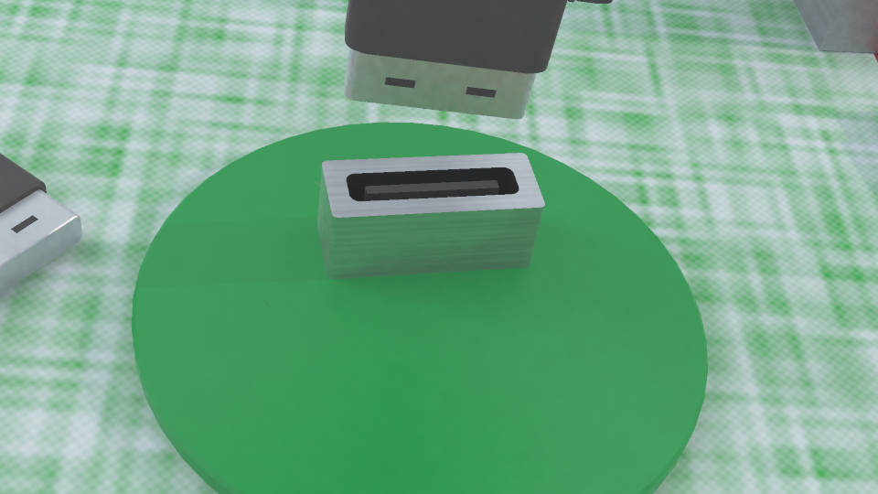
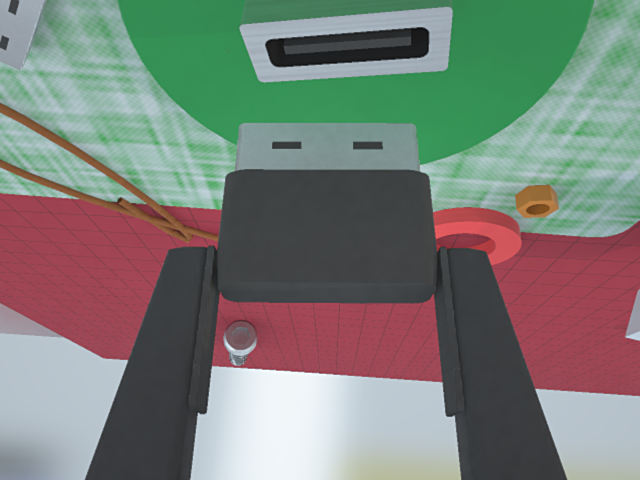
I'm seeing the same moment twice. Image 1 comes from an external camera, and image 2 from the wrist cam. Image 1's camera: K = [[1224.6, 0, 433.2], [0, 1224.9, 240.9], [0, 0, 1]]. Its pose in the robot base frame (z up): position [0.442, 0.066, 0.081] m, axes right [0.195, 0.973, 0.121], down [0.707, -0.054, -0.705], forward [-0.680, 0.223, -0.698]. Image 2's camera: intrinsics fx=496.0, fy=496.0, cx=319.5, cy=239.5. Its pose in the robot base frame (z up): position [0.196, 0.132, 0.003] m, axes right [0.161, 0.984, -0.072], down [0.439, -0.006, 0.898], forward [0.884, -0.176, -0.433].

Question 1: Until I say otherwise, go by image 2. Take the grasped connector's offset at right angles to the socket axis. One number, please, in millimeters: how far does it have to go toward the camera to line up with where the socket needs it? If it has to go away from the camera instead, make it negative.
+1 mm
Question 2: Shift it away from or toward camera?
Toward
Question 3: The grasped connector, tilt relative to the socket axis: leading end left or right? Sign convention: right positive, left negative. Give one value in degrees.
-4
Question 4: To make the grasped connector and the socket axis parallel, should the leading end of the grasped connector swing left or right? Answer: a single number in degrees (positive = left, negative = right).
-4
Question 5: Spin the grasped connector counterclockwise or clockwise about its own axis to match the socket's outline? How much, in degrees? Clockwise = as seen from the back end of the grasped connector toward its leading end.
Counterclockwise, 9°
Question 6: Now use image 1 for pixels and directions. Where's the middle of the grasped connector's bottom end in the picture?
[434, 98]
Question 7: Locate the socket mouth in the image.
[433, 183]
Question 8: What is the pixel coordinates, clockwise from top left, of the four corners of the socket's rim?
[344, 173], [511, 166], [521, 193], [350, 201]
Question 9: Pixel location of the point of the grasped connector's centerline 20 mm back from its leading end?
[455, 6]
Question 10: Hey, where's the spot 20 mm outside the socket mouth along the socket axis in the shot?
[446, 103]
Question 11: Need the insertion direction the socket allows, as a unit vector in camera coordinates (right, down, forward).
[-0.12, 0.71, 0.70]
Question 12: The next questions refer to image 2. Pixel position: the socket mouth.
[346, 48]
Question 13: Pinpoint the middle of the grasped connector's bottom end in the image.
[327, 134]
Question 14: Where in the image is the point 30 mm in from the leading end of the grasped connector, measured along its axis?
[326, 280]
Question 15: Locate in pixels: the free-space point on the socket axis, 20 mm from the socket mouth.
[341, 125]
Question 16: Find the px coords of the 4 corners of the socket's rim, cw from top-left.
[262, 39], [430, 26], [428, 57], [272, 68]
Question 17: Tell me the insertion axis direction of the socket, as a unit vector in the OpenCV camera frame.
[0.07, -0.90, 0.43]
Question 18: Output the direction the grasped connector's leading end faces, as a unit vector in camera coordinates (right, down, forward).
[0.01, -0.90, 0.45]
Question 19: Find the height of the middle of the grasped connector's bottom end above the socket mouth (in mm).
22 mm
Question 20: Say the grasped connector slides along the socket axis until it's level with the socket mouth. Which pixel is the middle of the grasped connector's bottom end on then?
[334, 51]
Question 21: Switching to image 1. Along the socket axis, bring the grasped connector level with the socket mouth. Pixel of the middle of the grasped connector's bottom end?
[420, 186]
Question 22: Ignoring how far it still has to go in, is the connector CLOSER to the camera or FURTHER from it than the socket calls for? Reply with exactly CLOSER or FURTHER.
CLOSER
